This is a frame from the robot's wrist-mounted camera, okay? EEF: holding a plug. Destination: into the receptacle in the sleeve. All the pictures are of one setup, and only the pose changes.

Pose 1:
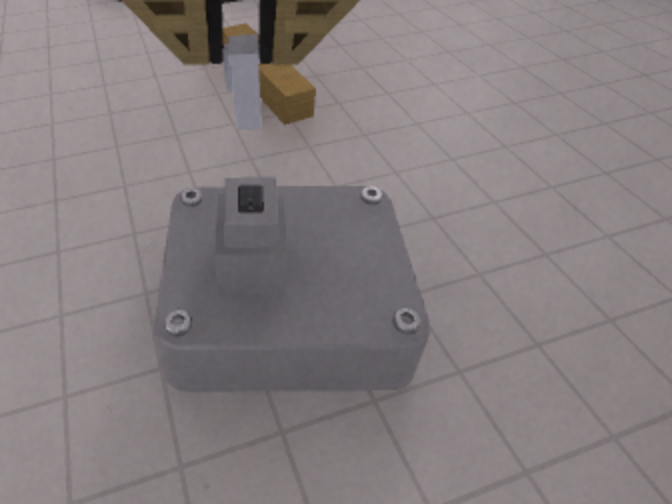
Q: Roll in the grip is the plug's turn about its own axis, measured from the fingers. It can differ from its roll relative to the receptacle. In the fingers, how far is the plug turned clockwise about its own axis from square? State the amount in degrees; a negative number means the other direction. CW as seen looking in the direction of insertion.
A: 0
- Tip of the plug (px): (249, 120)

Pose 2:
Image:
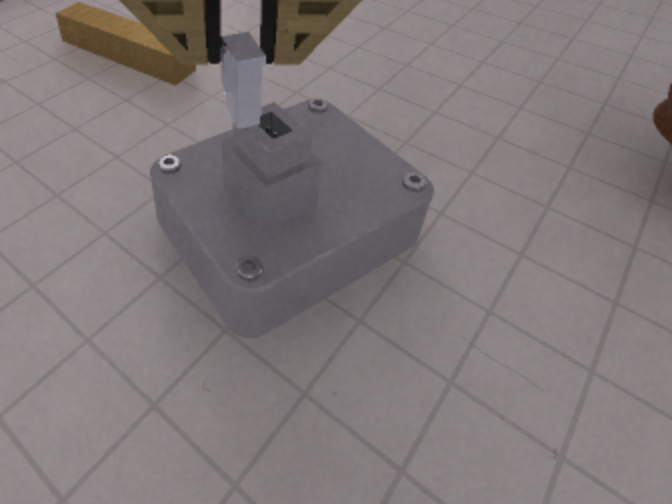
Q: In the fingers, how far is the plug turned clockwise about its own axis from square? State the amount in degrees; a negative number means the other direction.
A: -18
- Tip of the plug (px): (242, 116)

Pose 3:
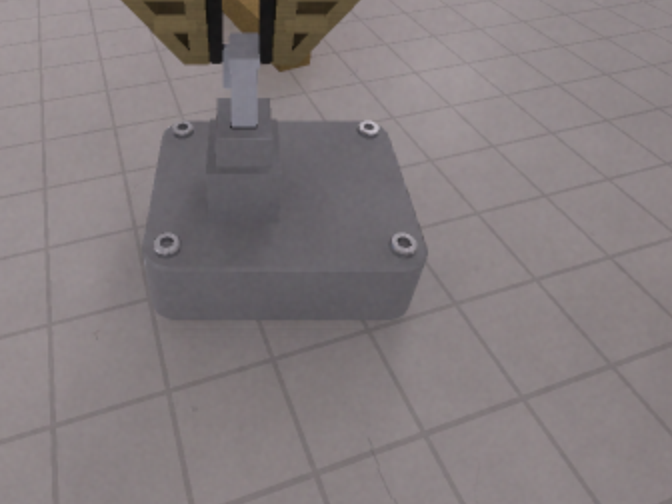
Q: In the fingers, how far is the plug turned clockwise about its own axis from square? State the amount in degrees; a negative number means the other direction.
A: 0
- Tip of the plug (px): (243, 116)

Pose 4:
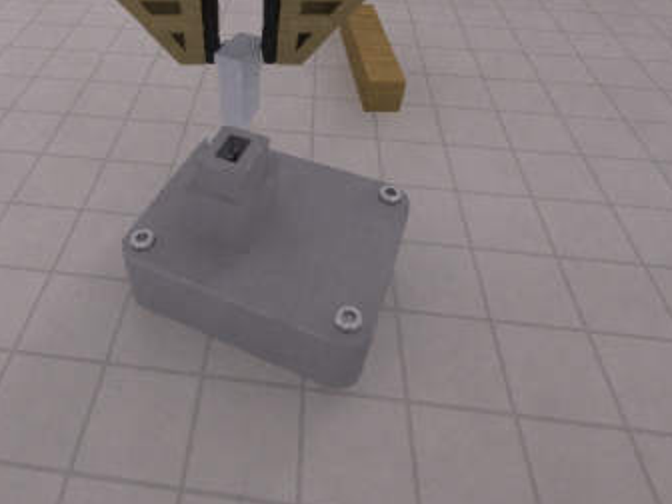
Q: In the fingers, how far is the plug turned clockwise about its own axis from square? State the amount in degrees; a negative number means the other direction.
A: 29
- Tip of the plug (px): (240, 116)

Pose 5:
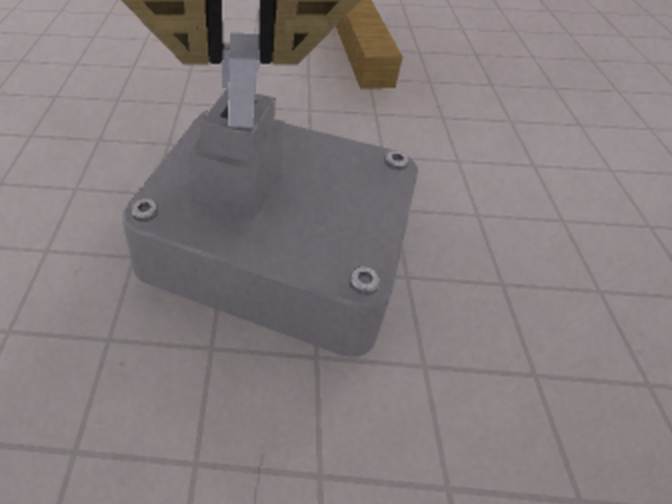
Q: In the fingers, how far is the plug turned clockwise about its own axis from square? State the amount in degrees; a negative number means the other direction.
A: 0
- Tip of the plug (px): (240, 116)

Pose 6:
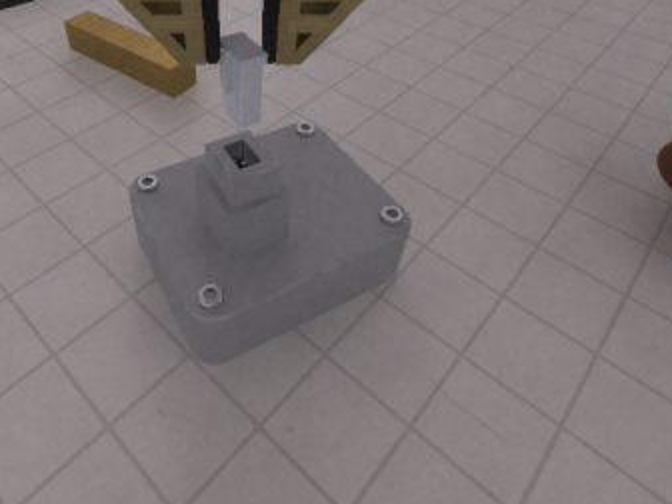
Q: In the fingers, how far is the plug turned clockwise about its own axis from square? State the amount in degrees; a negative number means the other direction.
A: -28
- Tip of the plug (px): (241, 115)
